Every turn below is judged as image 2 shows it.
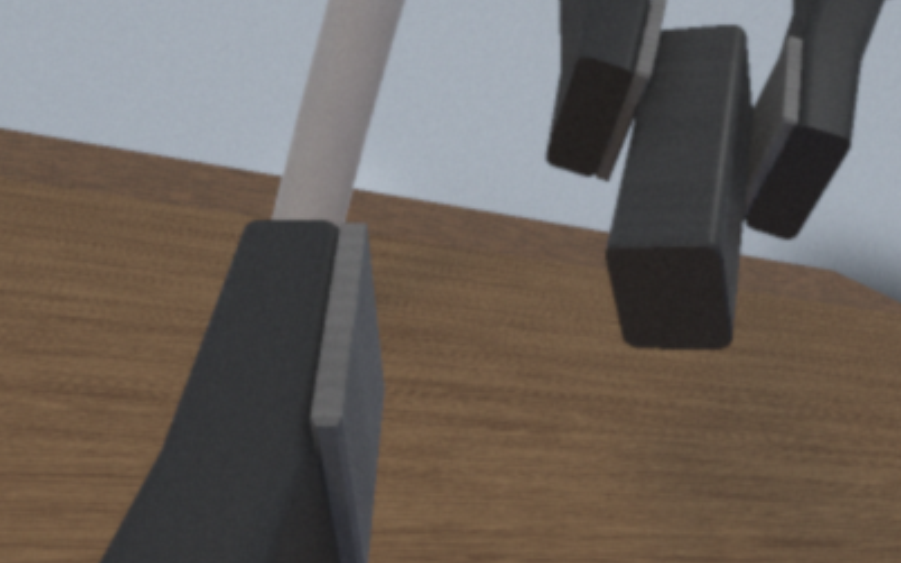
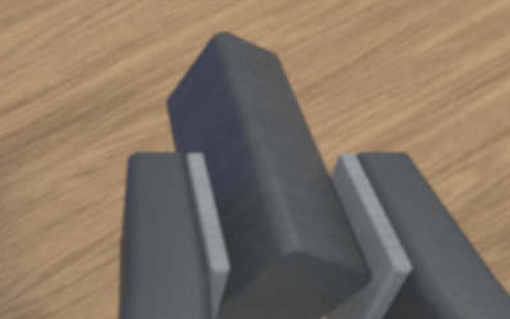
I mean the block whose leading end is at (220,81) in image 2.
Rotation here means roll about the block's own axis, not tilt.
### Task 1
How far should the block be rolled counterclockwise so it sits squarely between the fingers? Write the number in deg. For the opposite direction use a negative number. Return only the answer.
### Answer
+25
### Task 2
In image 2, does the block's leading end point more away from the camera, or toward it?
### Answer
away
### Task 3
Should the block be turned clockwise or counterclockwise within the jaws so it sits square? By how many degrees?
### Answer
counterclockwise, 25 degrees
